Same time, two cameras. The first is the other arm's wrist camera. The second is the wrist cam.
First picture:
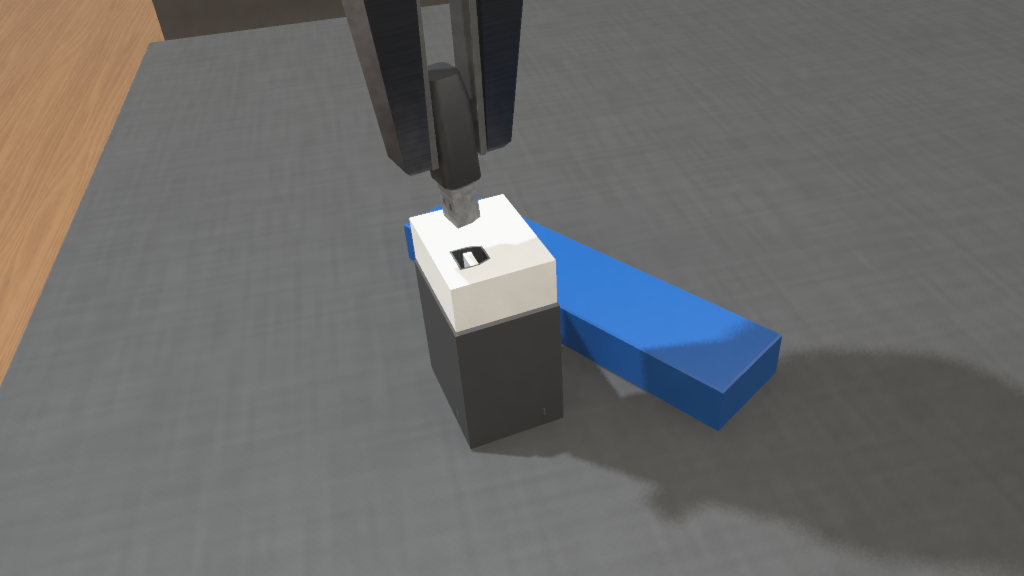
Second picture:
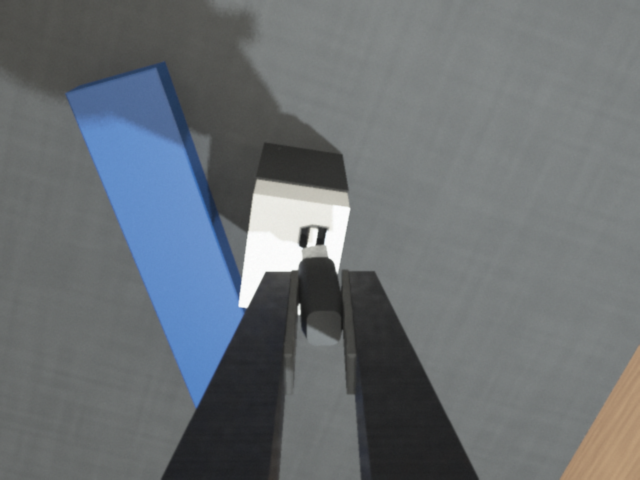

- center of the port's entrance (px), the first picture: (470,256)
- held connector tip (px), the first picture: (463,217)
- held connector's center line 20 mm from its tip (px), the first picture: (451,148)
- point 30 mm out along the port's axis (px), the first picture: (459,154)
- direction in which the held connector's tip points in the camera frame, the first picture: [0.11, 0.79, 0.60]
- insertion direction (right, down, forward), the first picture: [0.06, 0.81, 0.59]
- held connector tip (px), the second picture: (313,257)
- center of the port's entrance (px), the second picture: (312,239)
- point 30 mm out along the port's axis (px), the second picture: (313,283)
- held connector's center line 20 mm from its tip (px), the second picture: (318,289)
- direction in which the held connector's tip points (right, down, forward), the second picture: [-0.07, -0.39, 0.92]
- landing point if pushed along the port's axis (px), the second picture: (313,242)
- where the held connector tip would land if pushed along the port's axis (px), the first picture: (467,255)

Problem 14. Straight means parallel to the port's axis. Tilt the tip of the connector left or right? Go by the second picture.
Right

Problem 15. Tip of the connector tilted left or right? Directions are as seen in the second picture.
Left

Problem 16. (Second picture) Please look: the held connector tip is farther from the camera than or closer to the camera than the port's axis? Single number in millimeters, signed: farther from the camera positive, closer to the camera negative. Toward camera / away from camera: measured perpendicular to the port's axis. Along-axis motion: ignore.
1.0

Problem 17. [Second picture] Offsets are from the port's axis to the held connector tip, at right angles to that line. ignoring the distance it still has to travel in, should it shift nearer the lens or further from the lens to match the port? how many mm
nearer the lens, 1.0 mm

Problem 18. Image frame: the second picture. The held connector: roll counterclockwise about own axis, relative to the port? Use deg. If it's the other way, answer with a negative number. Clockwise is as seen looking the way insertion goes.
9.2

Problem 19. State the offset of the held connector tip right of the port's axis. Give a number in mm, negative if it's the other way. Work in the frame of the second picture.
0.3

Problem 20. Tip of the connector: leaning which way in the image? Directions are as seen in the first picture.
Right

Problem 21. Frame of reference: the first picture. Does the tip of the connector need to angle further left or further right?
Further left
